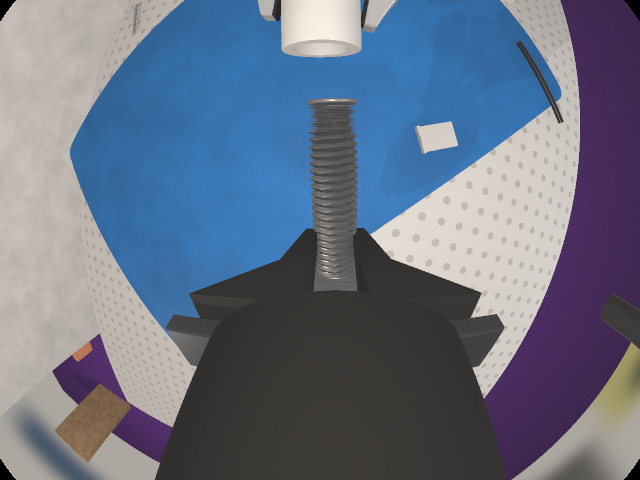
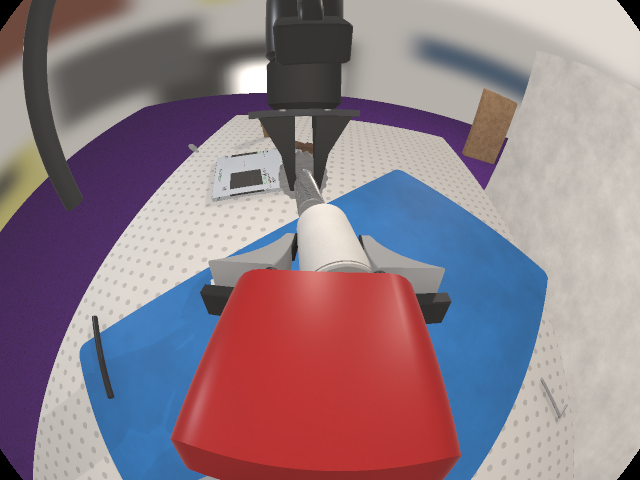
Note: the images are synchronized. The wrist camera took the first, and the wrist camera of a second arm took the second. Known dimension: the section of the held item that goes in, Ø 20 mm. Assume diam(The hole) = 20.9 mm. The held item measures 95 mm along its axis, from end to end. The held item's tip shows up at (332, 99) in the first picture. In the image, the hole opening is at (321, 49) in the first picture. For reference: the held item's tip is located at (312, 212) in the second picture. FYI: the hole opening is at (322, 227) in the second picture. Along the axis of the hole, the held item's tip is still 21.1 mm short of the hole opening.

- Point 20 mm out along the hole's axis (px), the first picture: (322, 97)
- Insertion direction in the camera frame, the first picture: [-0.01, -0.86, -0.51]
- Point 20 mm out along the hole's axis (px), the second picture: (318, 213)
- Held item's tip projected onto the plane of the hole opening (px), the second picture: (316, 226)
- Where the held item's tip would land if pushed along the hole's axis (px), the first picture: (331, 49)

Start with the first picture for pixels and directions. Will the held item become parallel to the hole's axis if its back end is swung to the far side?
Yes

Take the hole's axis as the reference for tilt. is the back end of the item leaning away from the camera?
no

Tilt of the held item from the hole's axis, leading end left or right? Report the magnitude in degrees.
1° left

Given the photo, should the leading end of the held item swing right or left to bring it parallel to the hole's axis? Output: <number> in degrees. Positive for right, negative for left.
1

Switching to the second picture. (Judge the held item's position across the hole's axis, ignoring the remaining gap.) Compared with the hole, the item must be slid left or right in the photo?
Right

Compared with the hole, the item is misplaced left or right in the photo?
Left

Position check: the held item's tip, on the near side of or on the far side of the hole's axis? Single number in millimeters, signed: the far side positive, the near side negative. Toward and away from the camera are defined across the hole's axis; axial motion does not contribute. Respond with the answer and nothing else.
-2

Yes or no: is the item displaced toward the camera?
Yes
